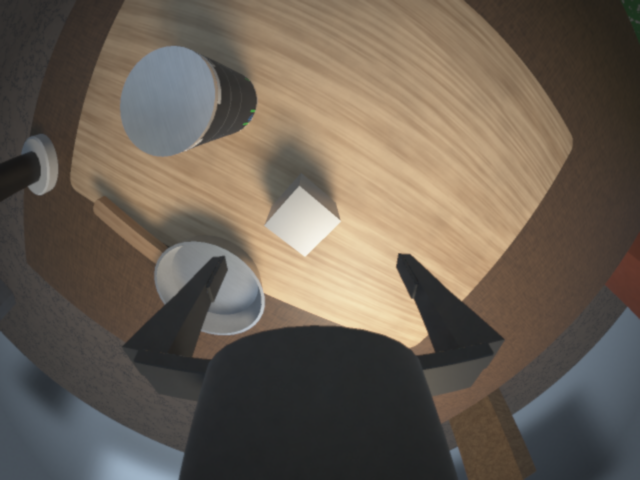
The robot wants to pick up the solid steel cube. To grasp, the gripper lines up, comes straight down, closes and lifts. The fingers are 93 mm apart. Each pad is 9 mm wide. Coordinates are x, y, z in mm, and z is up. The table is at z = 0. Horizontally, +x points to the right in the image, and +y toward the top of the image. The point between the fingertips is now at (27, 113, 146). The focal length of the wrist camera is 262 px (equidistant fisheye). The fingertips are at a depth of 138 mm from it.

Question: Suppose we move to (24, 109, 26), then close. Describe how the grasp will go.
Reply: It slips out as the fingers close.

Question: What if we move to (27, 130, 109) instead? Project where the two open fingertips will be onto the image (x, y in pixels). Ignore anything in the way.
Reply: (238, 209) and (383, 207)

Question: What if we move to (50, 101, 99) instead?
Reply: (278, 241) and (405, 239)
